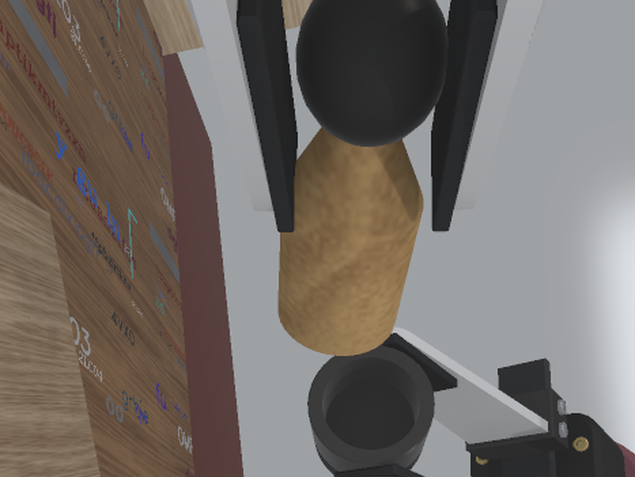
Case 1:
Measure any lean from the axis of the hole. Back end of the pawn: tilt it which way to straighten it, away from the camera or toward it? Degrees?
Toward the camera, 19°
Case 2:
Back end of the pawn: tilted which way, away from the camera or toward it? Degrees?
Away from the camera, 19°
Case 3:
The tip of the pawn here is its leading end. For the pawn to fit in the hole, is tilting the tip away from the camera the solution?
Yes
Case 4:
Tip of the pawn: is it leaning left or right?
Left.
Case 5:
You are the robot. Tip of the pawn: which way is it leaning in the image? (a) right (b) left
b
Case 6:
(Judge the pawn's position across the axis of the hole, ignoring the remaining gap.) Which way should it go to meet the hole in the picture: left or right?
Right
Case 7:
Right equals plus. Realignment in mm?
6.5 mm
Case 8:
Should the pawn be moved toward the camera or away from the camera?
toward the camera
